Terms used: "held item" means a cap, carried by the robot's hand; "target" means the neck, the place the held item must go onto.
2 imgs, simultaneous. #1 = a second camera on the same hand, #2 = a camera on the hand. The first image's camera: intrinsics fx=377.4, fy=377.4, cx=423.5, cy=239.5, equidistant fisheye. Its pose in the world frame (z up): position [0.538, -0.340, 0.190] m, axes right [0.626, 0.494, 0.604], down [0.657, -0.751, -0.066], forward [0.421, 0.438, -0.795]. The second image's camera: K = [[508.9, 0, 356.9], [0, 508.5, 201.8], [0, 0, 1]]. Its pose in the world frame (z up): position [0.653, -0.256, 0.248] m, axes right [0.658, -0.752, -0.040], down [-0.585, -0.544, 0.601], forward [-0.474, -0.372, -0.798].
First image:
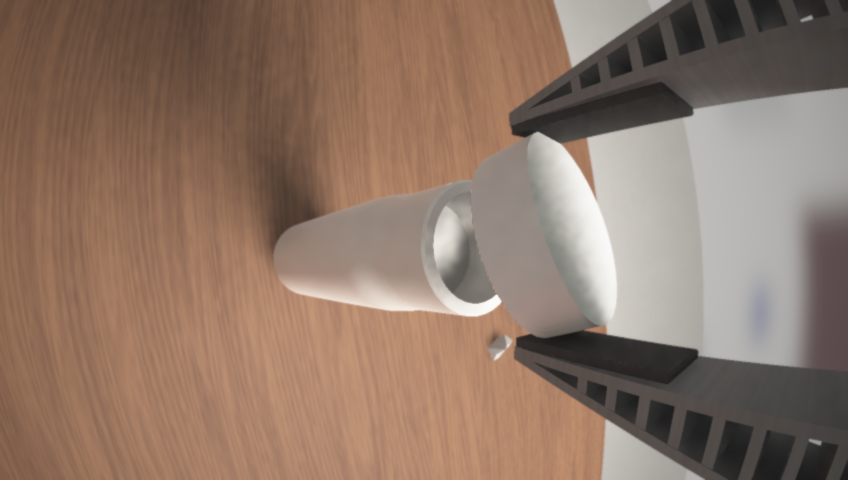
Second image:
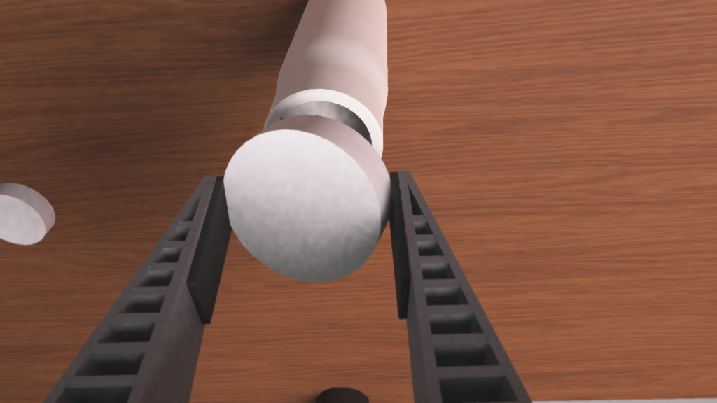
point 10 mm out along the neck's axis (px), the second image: (318, 165)
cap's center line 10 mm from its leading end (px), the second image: (302, 206)
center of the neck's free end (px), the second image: (322, 146)
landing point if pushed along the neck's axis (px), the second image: (323, 153)
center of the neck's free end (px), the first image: (477, 247)
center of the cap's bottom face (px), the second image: (316, 190)
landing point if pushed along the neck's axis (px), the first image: (470, 248)
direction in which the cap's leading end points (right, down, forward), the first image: [-0.70, 0.31, 0.64]
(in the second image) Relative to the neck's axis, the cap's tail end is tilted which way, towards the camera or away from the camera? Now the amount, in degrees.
towards, 7 degrees
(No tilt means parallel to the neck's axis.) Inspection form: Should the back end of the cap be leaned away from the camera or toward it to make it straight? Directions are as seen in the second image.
The back end should be leaned 7° away from the camera.
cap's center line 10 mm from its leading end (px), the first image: (570, 228)
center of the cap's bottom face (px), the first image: (529, 243)
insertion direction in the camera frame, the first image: [-0.60, 0.07, 0.79]
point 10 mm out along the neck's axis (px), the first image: (508, 245)
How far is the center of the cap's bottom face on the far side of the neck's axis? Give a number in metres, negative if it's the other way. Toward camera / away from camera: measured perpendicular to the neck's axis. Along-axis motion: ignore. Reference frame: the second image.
0.0024
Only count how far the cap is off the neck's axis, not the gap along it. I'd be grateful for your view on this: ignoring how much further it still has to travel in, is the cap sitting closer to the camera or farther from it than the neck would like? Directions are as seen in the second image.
farther
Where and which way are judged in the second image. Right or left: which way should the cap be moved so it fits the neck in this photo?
left
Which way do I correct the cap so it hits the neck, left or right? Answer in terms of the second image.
left
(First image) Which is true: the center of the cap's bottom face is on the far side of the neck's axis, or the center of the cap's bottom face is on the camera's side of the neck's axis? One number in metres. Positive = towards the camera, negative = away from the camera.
0.0024
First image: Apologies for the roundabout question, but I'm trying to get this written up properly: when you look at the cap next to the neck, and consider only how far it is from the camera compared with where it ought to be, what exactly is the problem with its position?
It's too close to the camera
